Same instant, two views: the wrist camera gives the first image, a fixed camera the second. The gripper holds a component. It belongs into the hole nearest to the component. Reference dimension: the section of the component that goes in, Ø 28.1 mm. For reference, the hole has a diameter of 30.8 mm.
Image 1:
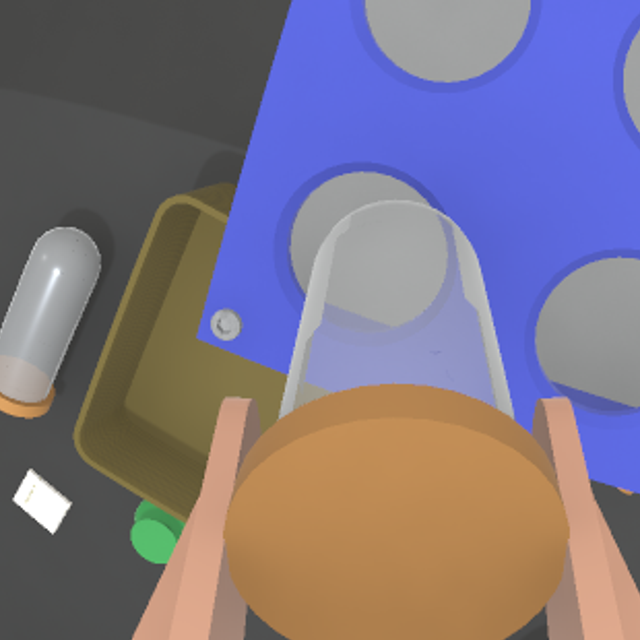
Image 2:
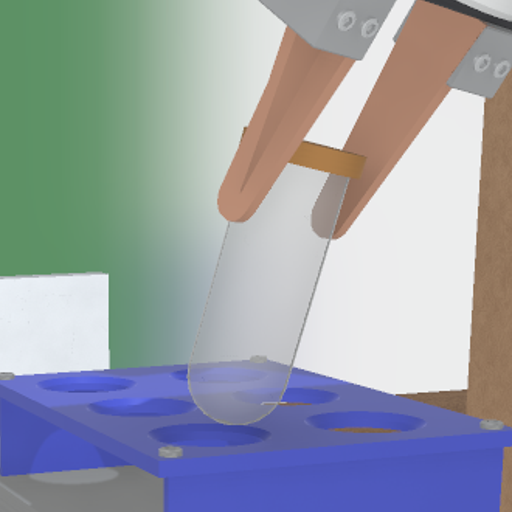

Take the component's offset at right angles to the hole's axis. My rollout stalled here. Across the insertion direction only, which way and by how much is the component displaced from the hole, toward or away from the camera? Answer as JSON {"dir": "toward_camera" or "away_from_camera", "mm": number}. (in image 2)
{"dir": "away_from_camera", "mm": 5.5}
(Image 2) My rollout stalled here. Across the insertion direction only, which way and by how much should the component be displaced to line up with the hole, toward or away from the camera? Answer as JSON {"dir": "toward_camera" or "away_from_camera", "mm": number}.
{"dir": "toward_camera", "mm": 5.5}
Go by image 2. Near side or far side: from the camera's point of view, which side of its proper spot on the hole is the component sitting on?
Far side
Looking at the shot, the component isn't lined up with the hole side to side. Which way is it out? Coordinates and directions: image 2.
Right
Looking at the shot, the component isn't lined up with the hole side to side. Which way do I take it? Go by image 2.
Left
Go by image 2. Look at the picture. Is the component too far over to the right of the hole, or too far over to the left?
right
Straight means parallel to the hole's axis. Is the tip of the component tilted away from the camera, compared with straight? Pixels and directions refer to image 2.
Yes
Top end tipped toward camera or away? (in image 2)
toward
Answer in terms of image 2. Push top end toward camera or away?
away
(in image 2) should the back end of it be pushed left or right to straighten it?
left
